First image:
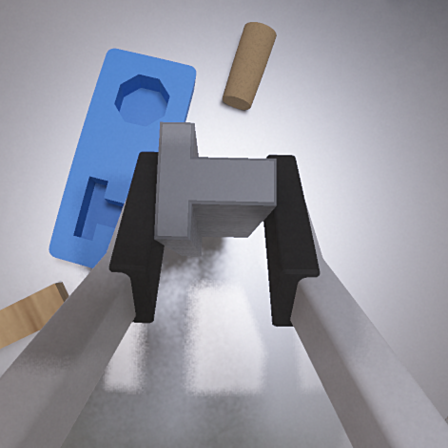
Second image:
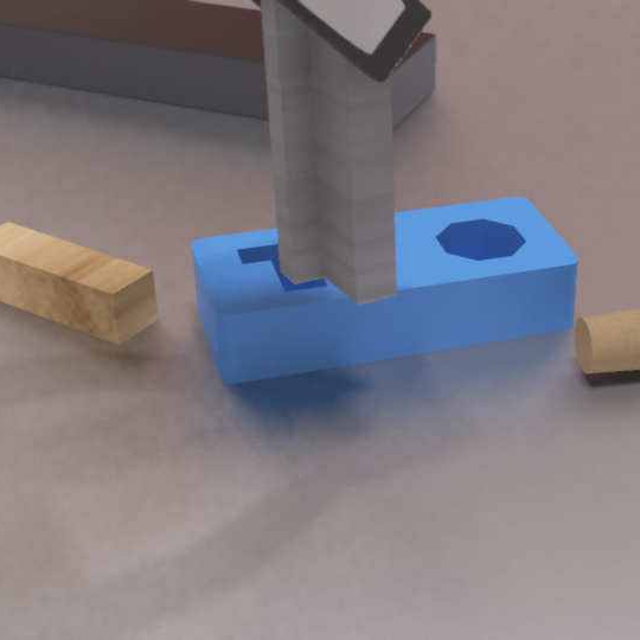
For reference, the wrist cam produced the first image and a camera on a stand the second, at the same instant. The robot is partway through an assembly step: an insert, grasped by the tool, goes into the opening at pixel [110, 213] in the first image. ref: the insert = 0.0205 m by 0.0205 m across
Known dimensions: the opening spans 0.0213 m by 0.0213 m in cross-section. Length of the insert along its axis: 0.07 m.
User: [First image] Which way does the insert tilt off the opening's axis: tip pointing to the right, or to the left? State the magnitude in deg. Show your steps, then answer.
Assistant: Tip at (215, 224)
50 mm back along its center line: (216, 198)
If it were straight, that would be at (237, 204)
The difference has a component of 20.6 px to the left
At about 4.71 px/mm, that's 20.6 / 4.71 = 4.4 mm
Its tail end leans asin(4.4 / 50) = 5° that way, so its tip points to the right
Answer: right, 5°

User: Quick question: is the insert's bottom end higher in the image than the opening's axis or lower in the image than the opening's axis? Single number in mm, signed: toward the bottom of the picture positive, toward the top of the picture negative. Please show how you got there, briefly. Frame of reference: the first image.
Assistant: Tip at (215, 224), opening at (110, 213)
Gap along the axis ≈ 14.0 mm
Pushed straight in, it lands at (211, 227)
Its miss has a component of 12.9 px toward the bottom of the picture
Scale that way ≈ 2.92 px/mm
Offset = 12.9 / 2.92 = 4.4 mm
Answer: 4.4

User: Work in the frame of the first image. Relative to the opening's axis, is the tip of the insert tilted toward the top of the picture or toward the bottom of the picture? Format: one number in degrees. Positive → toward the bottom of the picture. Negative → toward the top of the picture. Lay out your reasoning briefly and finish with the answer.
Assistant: Tip at (215, 224)
50 mm back along its center line: (216, 198)
If it were straight, that would be at (237, 204)
The difference has a component of 6.0 px toward the top of the picture
At about 4.72 px/mm, that's 6.0 / 4.72 = 1.3 mm
Its tail end leans asin(1.3 / 50) = 1° that way, so its tip points toward the bottom of the picture
Answer: 1

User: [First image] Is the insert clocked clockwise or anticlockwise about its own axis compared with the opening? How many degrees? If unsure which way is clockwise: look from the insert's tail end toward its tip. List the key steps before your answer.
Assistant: Across its tip, its midline runs from (184, 223) to (246, 224)
Matched to the opening, that would run from (185, 217) to (245, 231)
So it's rolled about 12° anticlockwise
Answer: anticlockwise, 12°
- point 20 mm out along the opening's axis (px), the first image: (102, 206)
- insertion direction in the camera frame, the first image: [-0.06, 0.19, 0.98]
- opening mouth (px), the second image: (295, 265)
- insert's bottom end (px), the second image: (352, 282)
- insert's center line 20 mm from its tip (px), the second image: (347, 181)
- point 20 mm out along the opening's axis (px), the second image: (290, 180)
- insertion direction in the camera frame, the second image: [-0.01, 0.85, 0.52]
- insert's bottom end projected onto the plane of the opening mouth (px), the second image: (354, 345)
